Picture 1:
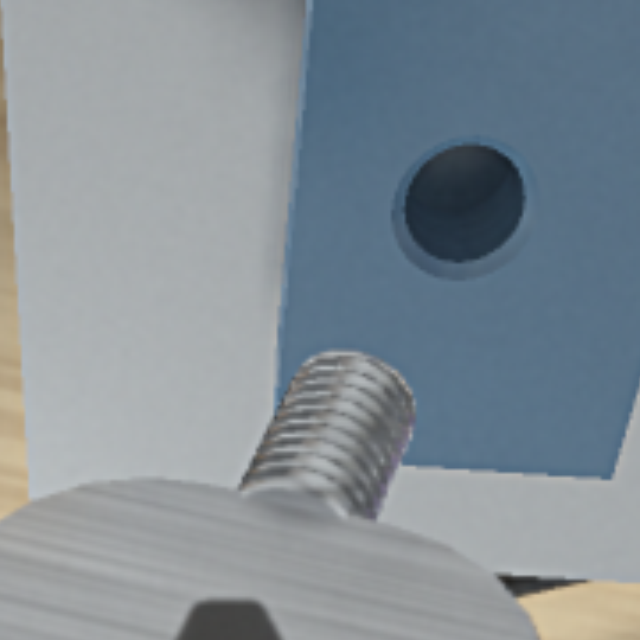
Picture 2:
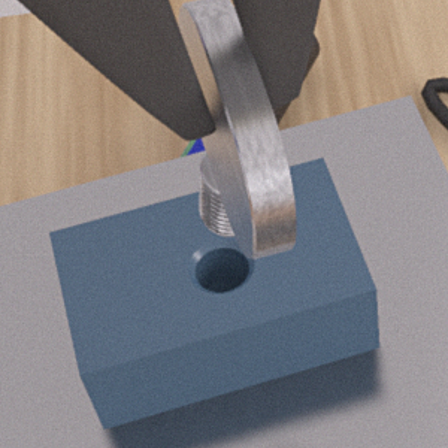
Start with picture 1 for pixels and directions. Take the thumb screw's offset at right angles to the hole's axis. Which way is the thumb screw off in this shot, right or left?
It's off to the left.

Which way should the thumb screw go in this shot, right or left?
It should go right.

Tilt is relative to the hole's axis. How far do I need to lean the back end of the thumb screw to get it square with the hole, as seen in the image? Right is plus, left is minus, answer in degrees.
16°

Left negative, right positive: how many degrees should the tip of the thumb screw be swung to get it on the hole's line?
-16°

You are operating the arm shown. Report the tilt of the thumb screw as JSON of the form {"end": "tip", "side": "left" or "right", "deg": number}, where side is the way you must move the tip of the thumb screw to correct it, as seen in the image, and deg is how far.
{"end": "tip", "side": "left", "deg": 16}
